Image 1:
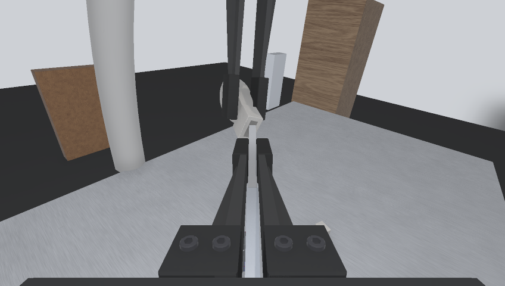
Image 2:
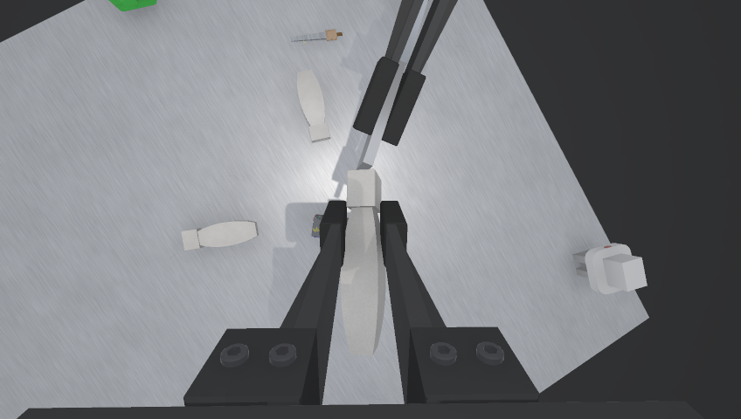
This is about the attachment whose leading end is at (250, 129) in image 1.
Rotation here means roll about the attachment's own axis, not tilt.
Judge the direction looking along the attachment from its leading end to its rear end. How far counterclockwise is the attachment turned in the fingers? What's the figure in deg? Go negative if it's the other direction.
-11
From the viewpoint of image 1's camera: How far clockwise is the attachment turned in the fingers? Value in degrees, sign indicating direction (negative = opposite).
11
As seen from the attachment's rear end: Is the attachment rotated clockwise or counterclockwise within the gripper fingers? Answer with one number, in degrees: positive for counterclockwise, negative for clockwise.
11
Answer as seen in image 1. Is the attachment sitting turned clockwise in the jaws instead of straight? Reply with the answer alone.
Yes
